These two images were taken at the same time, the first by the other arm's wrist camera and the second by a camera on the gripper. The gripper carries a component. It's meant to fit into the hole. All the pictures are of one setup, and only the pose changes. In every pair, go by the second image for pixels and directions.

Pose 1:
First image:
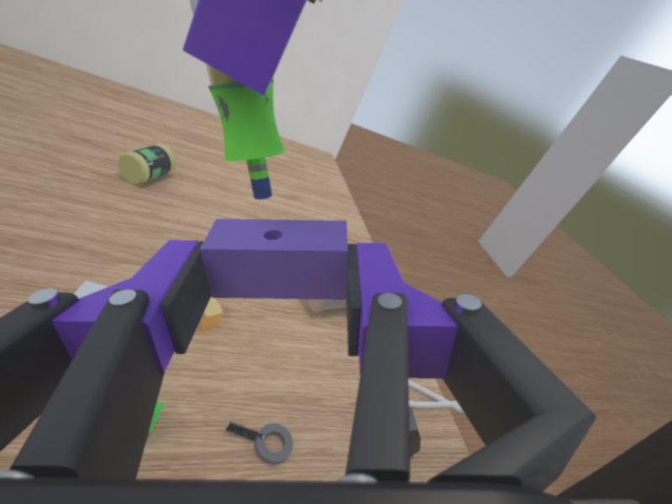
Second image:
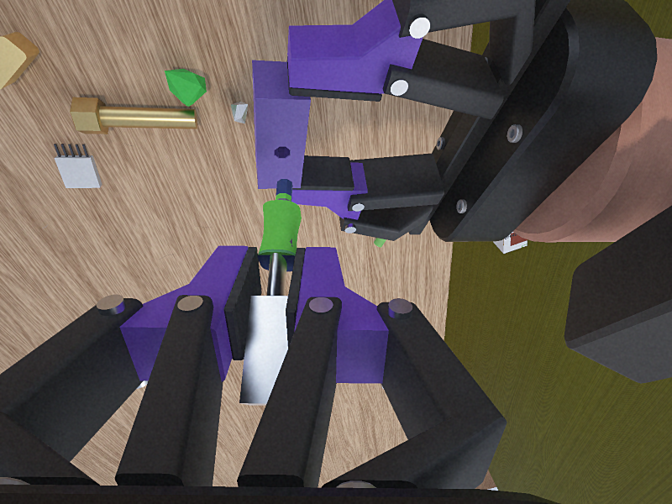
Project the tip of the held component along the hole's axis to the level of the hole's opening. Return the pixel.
(281, 156)

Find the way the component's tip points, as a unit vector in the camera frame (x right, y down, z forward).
[0.01, -0.91, 0.41]

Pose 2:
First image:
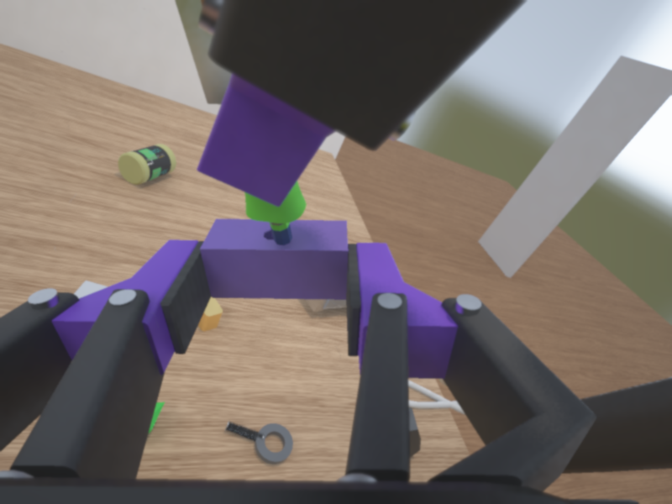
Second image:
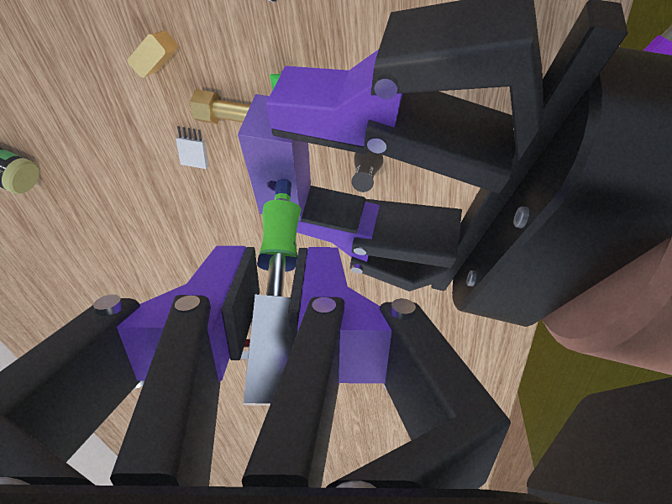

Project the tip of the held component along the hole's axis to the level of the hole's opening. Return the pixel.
(284, 181)

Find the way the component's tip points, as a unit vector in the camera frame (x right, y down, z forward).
[0.01, -0.91, 0.41]

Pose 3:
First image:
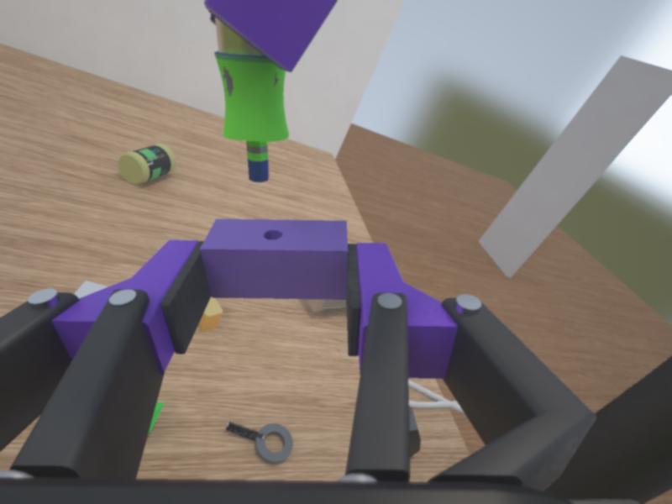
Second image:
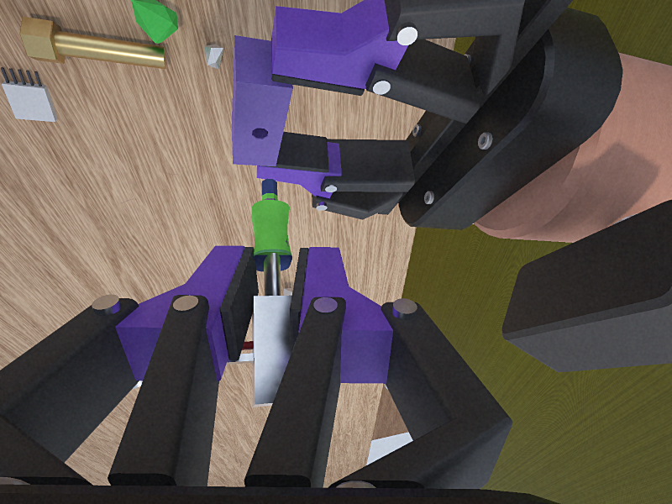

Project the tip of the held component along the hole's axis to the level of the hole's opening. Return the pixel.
(266, 137)

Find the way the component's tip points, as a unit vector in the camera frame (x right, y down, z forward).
[-0.10, -0.91, 0.40]

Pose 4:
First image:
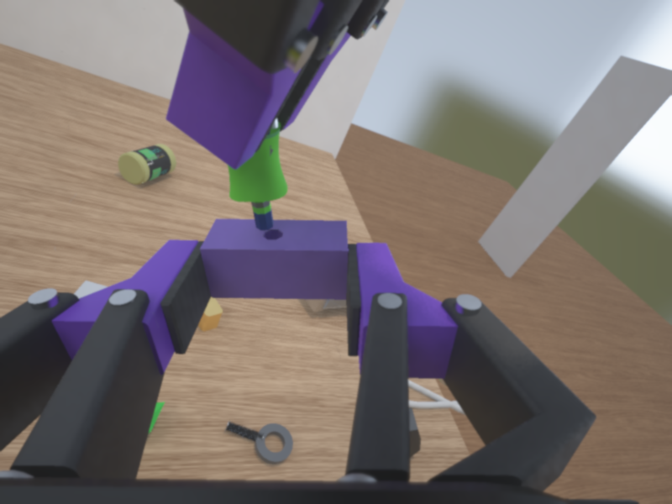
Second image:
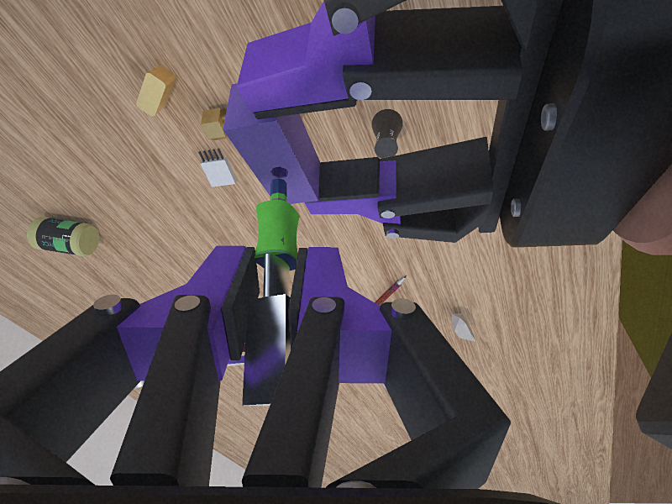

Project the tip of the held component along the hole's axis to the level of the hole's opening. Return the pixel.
(279, 177)

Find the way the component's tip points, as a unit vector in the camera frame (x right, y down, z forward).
[-0.05, -0.91, 0.40]

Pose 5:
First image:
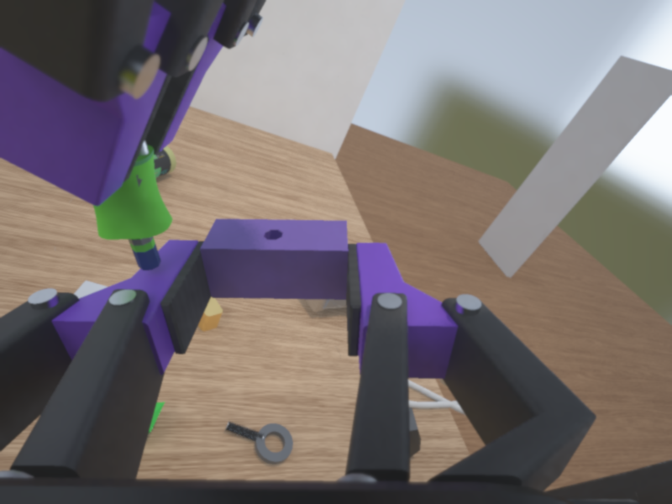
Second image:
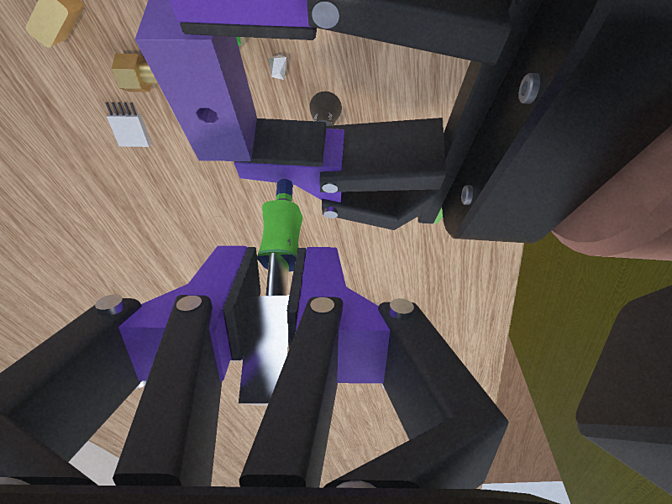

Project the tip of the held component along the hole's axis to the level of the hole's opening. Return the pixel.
(285, 179)

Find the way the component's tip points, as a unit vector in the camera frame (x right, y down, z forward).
[0.00, -0.91, 0.41]

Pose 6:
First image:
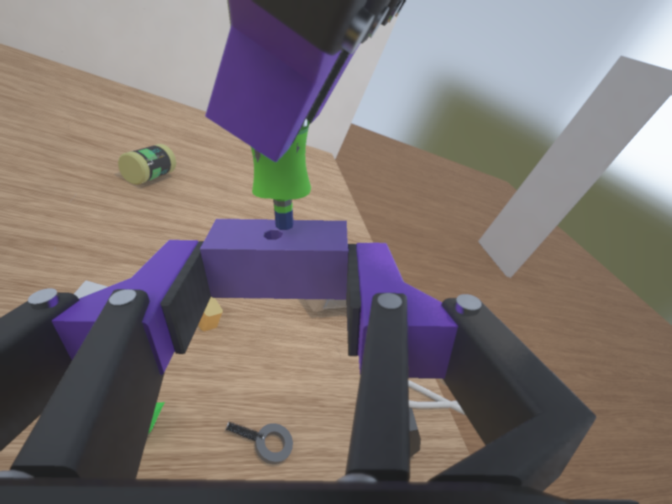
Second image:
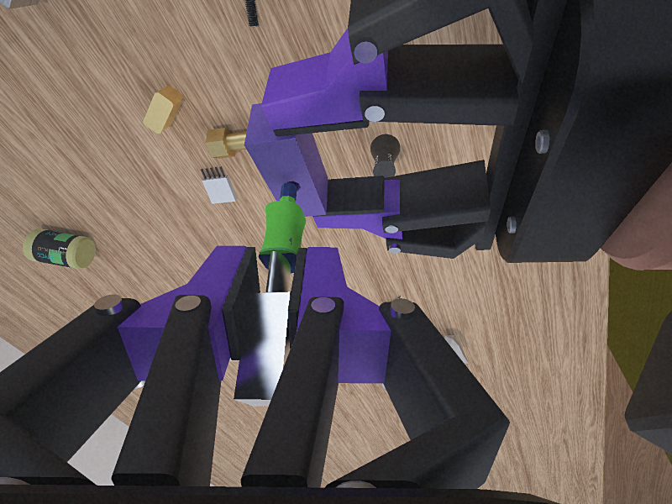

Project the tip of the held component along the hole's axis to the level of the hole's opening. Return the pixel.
(290, 179)

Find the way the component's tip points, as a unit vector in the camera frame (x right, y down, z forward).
[0.03, -0.88, 0.48]
